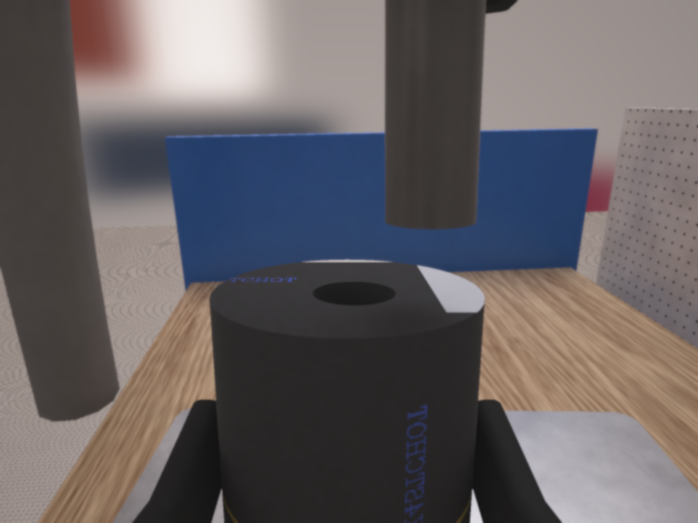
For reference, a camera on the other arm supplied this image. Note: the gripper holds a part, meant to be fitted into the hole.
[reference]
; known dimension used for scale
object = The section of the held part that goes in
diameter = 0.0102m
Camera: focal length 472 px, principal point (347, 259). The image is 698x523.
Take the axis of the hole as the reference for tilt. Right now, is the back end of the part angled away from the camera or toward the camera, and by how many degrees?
Toward the camera, 2 degrees

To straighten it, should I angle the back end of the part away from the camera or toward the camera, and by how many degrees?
Away from the camera, 2 degrees

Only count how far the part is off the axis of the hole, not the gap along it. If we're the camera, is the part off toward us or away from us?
toward us

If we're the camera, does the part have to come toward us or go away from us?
away from us

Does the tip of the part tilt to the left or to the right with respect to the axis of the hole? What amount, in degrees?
right, 1 deg
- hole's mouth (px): (354, 292)
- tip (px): (429, 221)
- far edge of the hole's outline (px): (357, 281)
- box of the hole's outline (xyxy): [312, 281, 395, 305]
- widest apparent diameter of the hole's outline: 83 px
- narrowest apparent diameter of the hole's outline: 24 px
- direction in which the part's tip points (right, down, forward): [0.02, 0.97, 0.25]
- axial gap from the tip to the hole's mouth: 10 mm
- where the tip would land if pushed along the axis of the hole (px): (426, 304)
